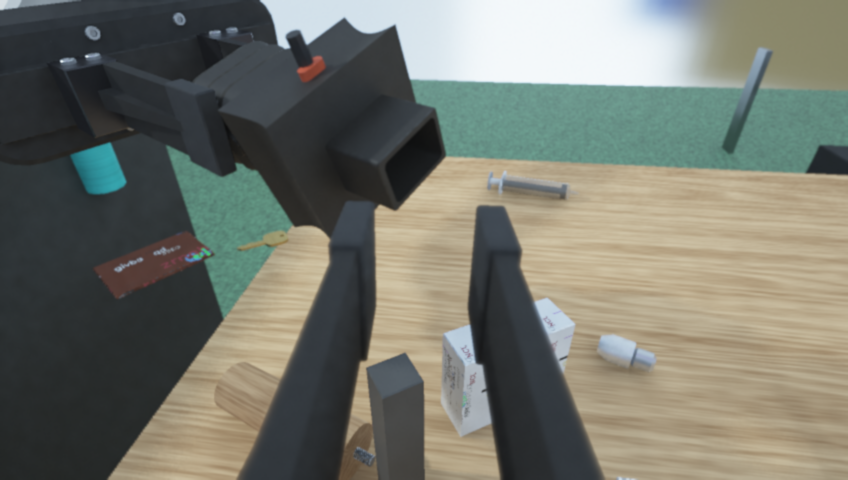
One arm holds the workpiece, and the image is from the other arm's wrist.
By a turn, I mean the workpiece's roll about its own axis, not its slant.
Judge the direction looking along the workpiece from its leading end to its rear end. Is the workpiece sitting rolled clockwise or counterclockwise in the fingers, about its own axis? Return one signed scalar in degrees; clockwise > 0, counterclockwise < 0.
-18.2

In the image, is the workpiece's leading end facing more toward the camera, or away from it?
Toward
